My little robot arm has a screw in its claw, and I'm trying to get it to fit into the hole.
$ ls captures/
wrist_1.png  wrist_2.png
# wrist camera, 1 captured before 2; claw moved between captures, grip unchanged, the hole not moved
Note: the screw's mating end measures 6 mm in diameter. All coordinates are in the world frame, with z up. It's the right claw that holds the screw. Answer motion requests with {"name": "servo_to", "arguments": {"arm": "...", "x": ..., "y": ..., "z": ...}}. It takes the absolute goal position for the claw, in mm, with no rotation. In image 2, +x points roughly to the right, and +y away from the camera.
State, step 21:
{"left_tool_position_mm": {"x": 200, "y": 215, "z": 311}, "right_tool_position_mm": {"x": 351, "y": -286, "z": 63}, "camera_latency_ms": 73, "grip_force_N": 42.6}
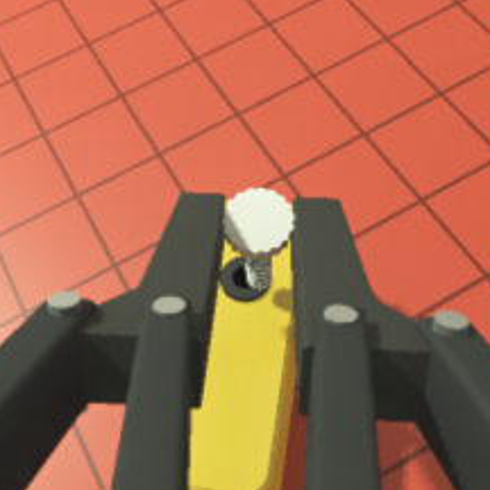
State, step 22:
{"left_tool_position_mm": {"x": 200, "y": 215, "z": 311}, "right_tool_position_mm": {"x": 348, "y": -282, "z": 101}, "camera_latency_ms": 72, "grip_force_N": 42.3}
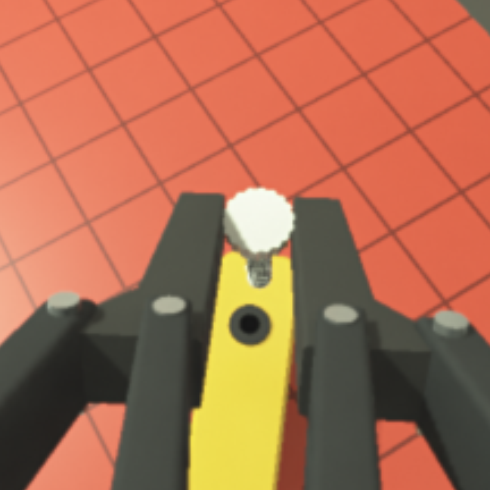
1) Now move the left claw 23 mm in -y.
{"name": "servo_to", "arguments": {"arm": "left", "x": 200, "y": 192, "z": 311}}
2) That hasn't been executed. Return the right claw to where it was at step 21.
{"name": "servo_to", "arguments": {"arm": "right", "x": 351, "y": -286, "z": 63}}
